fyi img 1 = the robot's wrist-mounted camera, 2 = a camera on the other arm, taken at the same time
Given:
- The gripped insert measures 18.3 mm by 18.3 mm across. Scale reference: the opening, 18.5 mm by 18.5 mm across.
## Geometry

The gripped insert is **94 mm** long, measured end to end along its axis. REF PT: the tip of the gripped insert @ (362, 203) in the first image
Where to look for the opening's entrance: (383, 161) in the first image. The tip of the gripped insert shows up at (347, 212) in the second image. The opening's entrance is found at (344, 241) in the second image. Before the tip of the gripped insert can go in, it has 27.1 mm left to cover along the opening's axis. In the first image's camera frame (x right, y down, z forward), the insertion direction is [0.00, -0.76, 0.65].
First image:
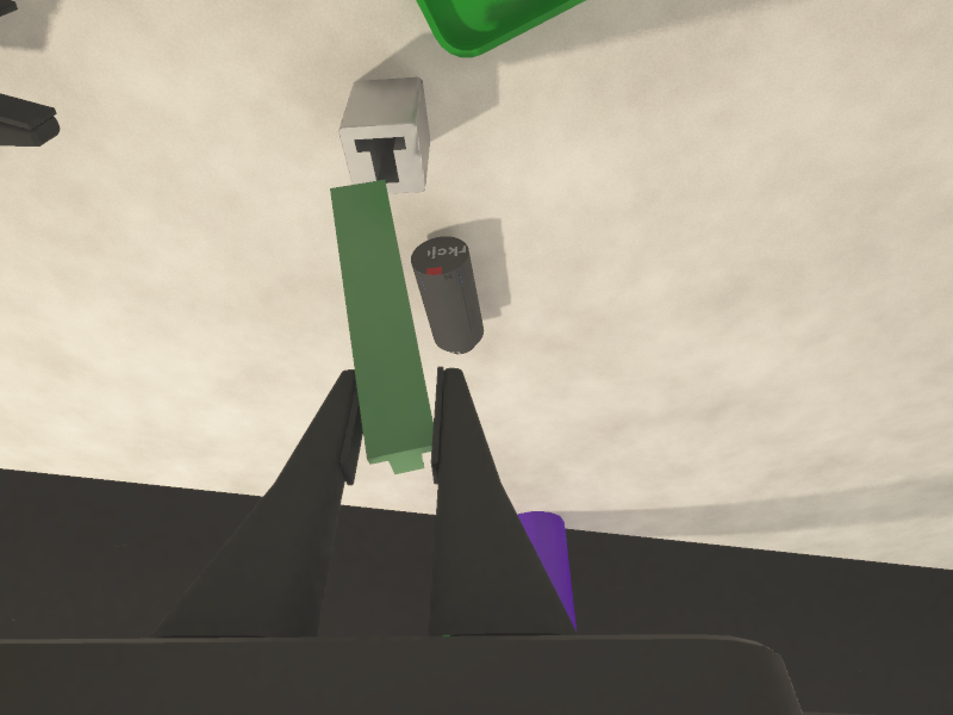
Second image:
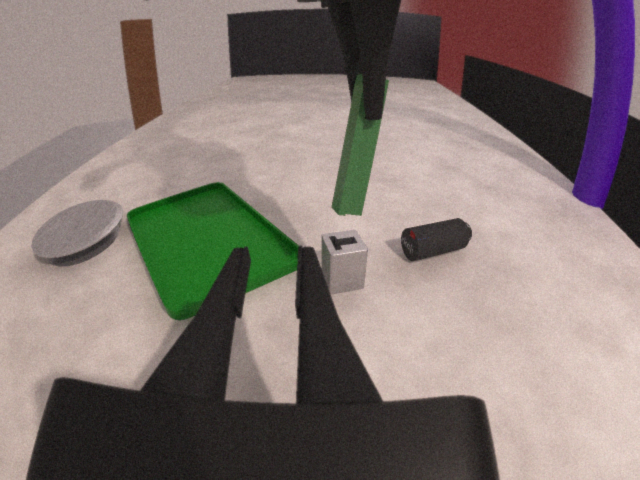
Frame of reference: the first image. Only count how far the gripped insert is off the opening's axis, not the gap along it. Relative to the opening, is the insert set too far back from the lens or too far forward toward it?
Too far back from the lens, 1.5 mm.
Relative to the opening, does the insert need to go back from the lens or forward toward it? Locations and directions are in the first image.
Forward toward the lens, 1.5 mm.
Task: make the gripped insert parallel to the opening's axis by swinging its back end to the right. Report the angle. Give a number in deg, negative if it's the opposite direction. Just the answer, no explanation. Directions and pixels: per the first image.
-16
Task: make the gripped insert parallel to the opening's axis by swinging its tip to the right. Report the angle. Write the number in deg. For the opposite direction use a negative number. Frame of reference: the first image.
16
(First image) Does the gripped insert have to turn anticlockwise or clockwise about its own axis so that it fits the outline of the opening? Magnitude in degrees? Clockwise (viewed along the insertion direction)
2° anticlockwise
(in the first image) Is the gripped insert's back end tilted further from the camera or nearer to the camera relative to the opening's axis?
Further
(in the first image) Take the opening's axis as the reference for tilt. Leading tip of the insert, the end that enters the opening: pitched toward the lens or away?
Toward the lens
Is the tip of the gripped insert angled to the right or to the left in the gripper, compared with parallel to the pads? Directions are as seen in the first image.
Left
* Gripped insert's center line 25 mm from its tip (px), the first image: (372, 260)
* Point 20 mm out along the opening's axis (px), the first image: (377, 191)
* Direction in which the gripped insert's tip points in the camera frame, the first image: [-0.22, -0.87, 0.45]
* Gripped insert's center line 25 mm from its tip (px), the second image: (354, 177)
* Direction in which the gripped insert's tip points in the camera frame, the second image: [-0.18, 0.93, 0.32]
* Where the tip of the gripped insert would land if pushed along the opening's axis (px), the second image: (345, 244)
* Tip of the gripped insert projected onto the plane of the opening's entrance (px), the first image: (371, 161)
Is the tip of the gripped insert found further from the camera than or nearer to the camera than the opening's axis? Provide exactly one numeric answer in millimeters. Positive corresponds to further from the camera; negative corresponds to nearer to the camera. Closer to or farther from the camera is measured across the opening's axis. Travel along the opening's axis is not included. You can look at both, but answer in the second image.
-4.4
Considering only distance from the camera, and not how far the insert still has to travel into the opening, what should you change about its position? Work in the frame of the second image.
Move it farther from the camera
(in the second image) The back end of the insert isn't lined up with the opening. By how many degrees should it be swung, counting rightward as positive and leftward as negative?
-9°
